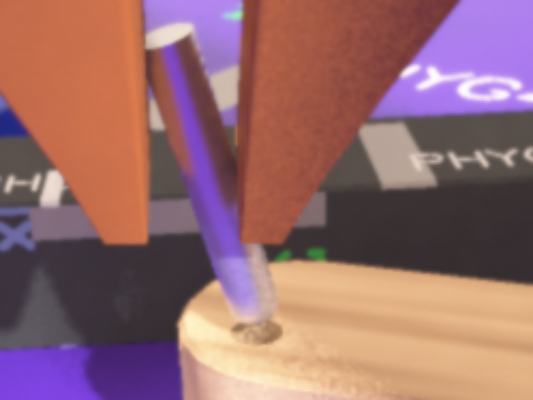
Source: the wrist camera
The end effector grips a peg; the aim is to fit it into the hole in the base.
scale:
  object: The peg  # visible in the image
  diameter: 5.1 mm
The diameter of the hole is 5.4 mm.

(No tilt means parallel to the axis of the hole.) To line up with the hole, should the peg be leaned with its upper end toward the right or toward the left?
Its upper end should be leaned toward the right.

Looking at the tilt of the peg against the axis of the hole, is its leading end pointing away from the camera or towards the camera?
away

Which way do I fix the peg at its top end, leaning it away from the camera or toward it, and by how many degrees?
Away from the camera, 4°
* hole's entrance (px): (256, 331)
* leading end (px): (259, 320)
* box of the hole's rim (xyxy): [230, 318, 282, 345]
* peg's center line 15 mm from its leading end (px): (215, 190)
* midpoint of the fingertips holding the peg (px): (193, 188)
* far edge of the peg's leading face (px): (258, 314)
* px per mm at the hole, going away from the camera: 4.9
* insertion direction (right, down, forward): [0.05, 0.86, 0.52]
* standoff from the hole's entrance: 1.8 mm
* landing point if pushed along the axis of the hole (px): (259, 336)
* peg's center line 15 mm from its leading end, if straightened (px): (256, 179)
